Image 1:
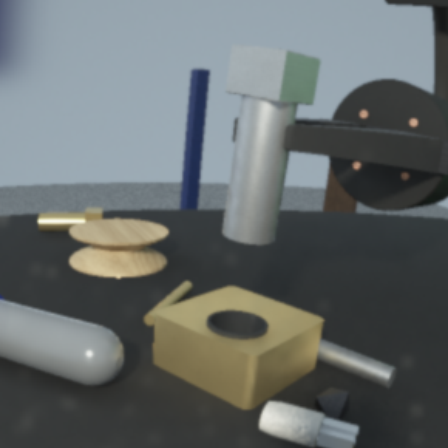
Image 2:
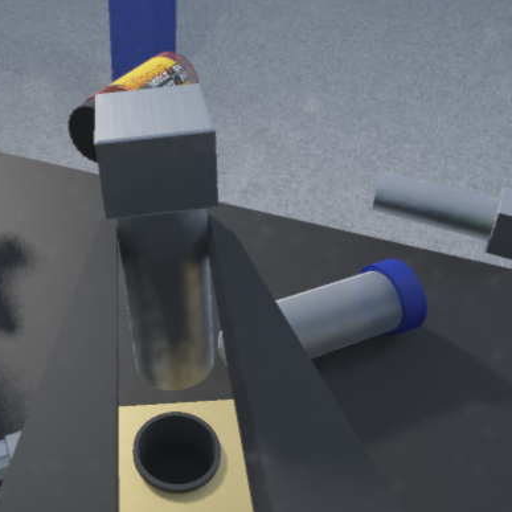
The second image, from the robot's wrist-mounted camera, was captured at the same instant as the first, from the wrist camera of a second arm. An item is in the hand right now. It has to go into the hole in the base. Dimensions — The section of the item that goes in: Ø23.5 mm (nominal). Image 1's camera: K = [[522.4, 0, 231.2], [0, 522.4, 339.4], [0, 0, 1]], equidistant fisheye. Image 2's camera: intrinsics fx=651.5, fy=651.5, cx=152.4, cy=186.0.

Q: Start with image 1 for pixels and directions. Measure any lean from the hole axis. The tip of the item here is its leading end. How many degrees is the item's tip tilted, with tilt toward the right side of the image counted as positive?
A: -2°
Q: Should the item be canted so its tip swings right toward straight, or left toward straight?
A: Right
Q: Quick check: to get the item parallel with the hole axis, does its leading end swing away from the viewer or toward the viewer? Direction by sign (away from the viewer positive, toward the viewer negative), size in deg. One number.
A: -4
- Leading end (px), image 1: (248, 235)
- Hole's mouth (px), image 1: (237, 321)
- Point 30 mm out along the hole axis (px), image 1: (244, 261)
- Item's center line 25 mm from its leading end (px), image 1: (257, 181)
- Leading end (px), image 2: (174, 359)
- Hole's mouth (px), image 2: (176, 448)
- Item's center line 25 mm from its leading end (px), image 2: (168, 295)
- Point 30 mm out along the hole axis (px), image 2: (177, 388)
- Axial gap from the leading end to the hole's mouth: 42.6 mm
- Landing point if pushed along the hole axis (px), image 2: (173, 447)
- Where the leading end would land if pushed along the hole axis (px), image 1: (238, 322)
